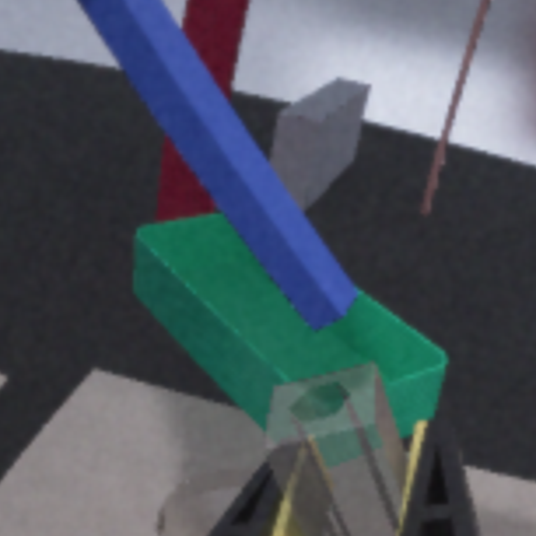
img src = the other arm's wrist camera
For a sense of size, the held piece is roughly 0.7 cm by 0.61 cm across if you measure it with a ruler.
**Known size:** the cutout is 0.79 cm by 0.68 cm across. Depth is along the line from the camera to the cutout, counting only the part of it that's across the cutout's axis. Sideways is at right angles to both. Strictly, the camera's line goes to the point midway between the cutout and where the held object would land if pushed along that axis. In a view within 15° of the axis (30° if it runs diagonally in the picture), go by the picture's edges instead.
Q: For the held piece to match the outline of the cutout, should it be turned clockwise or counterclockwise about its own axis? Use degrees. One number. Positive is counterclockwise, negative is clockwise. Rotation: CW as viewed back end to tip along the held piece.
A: 4
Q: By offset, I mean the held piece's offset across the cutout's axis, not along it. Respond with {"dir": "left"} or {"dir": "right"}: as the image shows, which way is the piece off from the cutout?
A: {"dir": "right"}
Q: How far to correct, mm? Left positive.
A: 4.8 mm
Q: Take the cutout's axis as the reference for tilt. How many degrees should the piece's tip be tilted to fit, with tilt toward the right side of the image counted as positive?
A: -17°
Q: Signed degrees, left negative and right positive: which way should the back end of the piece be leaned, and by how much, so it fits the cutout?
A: +17°
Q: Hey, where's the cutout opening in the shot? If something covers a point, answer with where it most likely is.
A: [319, 401]
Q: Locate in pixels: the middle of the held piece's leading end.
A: [333, 310]
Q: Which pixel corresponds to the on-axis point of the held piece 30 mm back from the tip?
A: [169, 77]
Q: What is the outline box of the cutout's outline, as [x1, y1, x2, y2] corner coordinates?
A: [290, 382, 350, 422]
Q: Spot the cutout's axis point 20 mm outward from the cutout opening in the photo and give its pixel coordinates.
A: [265, 245]
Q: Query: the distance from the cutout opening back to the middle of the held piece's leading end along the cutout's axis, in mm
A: 11.2 mm
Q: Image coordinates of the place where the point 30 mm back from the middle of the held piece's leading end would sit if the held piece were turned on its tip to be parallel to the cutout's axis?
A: [257, 32]
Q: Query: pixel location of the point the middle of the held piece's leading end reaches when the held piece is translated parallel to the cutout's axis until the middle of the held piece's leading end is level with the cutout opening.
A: [361, 395]
